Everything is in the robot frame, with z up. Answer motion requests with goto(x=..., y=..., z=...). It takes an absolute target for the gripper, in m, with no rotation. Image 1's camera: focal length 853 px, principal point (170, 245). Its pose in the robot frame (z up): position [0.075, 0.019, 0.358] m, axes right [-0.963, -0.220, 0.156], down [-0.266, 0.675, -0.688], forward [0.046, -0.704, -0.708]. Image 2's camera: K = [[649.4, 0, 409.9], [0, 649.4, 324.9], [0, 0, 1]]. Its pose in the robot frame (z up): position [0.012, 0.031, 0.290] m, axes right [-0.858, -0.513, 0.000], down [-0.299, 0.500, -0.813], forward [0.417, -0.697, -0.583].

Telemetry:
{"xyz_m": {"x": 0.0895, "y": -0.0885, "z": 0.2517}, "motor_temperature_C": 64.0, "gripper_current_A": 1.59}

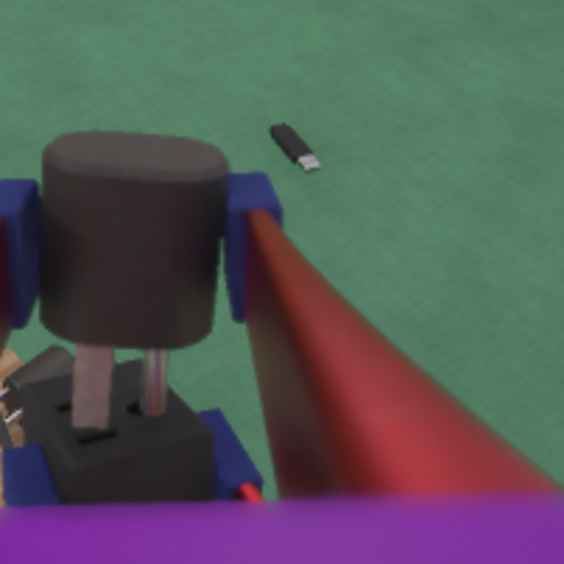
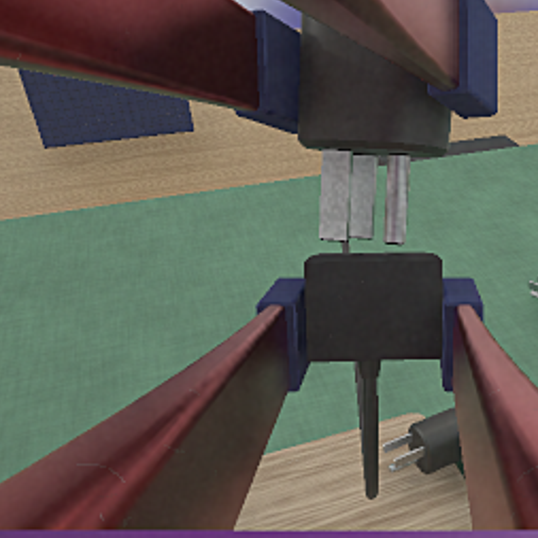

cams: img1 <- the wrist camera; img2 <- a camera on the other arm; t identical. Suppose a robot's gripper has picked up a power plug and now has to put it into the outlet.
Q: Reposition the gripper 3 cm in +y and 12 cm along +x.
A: goto(x=0.2095, y=-0.0585, z=0.2517)
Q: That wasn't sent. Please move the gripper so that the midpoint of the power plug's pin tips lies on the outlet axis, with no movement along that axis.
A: goto(x=0.0916, y=-0.0908, z=0.2501)
